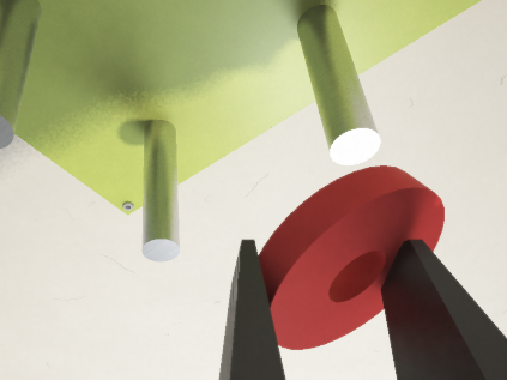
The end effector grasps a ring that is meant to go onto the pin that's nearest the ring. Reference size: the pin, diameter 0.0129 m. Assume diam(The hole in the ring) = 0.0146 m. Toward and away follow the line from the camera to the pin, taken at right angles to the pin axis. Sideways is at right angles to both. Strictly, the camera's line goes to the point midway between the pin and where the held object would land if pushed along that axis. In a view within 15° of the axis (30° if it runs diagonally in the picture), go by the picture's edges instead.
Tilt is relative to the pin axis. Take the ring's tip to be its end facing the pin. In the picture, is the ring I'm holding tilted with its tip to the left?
Yes
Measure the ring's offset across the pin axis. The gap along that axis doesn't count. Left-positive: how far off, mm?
11 mm
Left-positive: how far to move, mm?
-11 mm
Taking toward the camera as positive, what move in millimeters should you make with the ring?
-9 mm
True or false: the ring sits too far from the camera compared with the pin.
False
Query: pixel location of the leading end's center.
x=331, y=253
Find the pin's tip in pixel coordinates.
x=354, y=147
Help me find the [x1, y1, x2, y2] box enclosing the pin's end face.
[330, 128, 380, 165]
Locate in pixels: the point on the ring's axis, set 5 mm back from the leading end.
x=346, y=267
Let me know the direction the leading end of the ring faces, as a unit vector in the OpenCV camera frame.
[-0.42, -0.64, 0.64]
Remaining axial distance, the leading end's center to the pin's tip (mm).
38 mm
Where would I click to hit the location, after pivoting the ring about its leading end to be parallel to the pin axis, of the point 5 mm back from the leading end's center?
x=336, y=271
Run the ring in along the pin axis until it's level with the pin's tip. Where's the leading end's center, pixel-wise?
x=305, y=139
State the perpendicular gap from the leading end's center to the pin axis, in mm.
14
